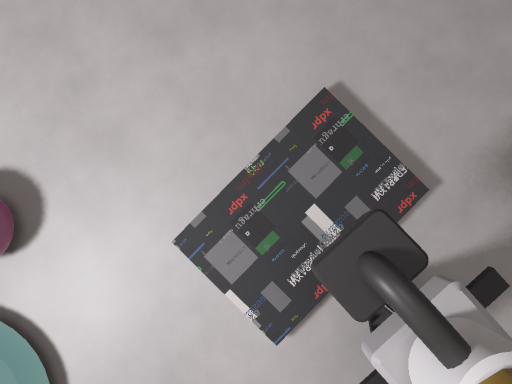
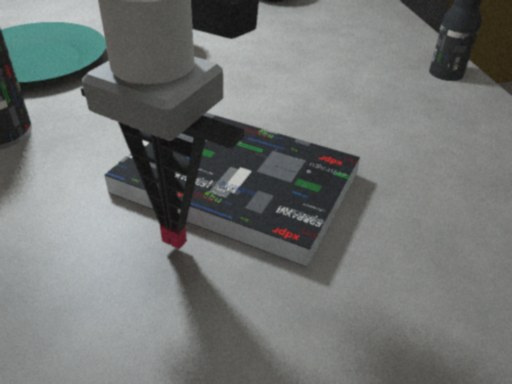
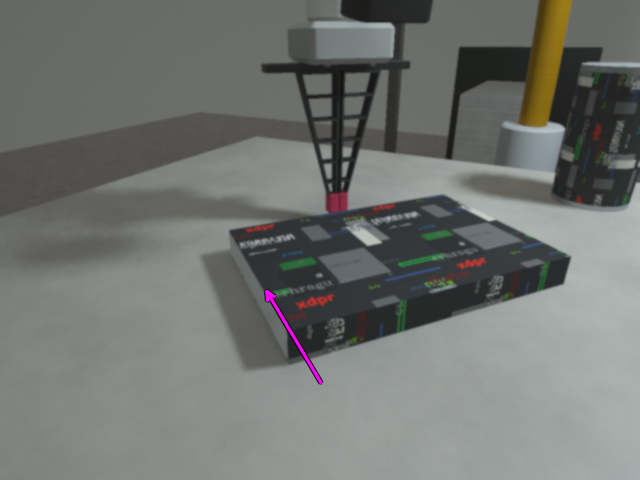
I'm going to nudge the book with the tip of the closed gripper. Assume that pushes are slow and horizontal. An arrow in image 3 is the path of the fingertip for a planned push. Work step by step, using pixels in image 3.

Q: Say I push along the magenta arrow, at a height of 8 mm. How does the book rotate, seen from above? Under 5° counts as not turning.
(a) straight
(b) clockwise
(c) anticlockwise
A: Center of mass: (387, 255)
Path: (320, 382) to (266, 291)
Looking along the push, its line passes 87 mm left of the center of mass.
Pushing on the left turns it clockwise.
Answer: b
